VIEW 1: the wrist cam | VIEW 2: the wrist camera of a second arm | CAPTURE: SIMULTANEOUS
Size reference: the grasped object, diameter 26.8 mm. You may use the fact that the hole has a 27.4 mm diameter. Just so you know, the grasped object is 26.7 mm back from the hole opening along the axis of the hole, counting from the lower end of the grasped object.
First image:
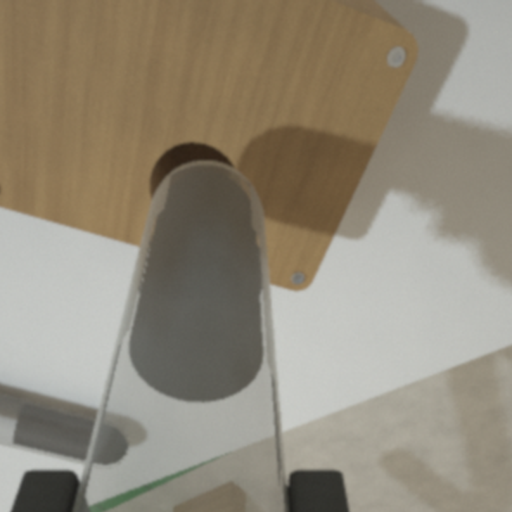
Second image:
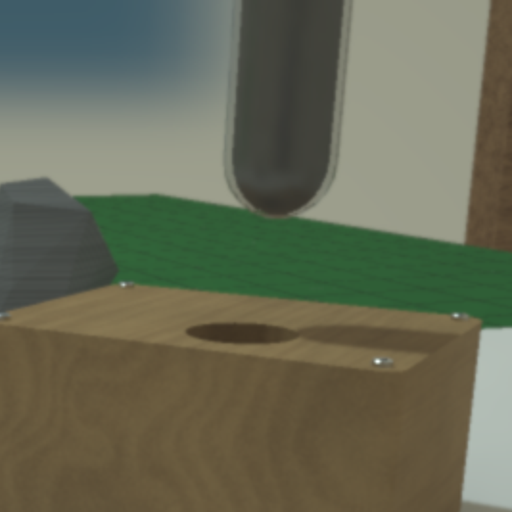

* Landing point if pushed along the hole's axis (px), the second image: (269, 327)
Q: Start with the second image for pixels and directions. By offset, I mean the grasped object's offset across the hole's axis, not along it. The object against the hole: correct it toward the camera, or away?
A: toward the camera
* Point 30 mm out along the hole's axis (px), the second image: (248, 205)
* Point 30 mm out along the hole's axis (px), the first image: (187, 239)
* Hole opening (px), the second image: (242, 332)
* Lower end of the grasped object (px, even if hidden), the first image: (208, 199)
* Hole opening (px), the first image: (195, 191)
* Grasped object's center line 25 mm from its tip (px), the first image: (204, 250)
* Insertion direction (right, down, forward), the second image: [-0.01, 0.95, 0.30]
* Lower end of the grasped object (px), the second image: (276, 217)
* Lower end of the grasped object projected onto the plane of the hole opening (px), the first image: (213, 160)
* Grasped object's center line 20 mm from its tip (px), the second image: (282, 130)
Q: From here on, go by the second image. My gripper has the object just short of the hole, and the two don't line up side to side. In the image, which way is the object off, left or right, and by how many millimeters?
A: Right, 6.5 mm
